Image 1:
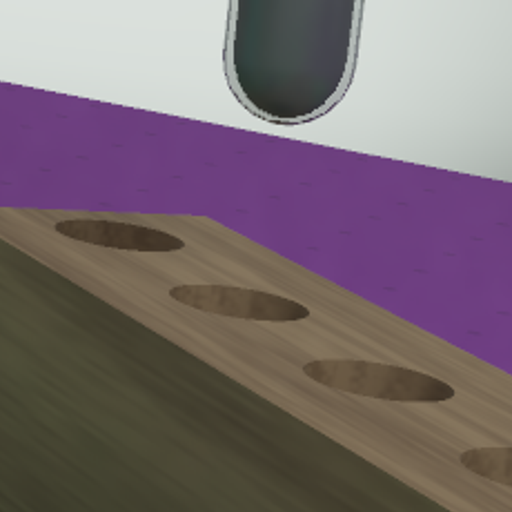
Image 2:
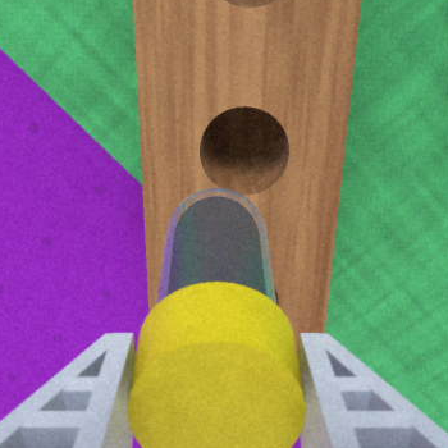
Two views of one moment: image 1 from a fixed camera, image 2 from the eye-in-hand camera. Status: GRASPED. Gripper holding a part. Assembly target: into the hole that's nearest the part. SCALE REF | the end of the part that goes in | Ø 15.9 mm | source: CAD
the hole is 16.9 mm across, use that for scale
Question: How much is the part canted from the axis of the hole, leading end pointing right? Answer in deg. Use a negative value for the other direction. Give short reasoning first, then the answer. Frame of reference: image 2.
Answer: Leading end at (216, 218)
50 mm back along its center line: (216, 414)
If it were straight, that would be at (198, 404)
The difference has a component of 18.7 px right
At about 9.38 px/mm, that's 18.7 / 9.38 = 2.0 mm
Its tail end leans asin(2.0 / 50) = 2° that way, so its leading end points left
Final answer: -2

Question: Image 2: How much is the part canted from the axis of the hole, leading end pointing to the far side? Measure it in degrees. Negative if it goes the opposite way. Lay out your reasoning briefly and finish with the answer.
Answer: If it were straight, the part would be seen about 23° from end-on
It's seen about 24° from end-on
Its tail end leans 24 - 23 = 1° to the far side, so its leading end points to the near side
Final answer: -1

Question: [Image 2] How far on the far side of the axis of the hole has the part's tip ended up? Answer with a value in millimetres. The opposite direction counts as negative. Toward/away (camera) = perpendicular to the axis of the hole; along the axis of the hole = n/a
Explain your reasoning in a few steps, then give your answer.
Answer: Image 2: leading end at (216, 218), hole at (244, 152)
Image 1: leading end at (282, 123), hole at (239, 302)
Let g be the gap along the axis, d the offset away from image 2's camera, and s the offset to the right in image 2
s ≈ -4.2 mm
In image 2 it looks 10.6 mm out along the axis: 0.3 g + 0.95 d + 0.05 s = 10.6
In image 1 it looks 21.9 mm out along the axis: 0.98 g + 0.19 d - 0.1 s = 21.9
Solving: g = 21.0 mm, d = 4.7 mm
Final answer: 4.7
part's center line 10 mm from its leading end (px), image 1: (291, 39)
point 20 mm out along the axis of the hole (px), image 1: (266, 138)
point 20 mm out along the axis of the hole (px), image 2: (243, 190)
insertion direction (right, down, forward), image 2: [0.04, -0.54, 0.84]
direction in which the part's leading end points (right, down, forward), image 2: [0.00, -0.57, 0.82]
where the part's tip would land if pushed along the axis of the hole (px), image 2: (220, 175)
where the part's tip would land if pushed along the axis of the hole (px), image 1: (253, 293)
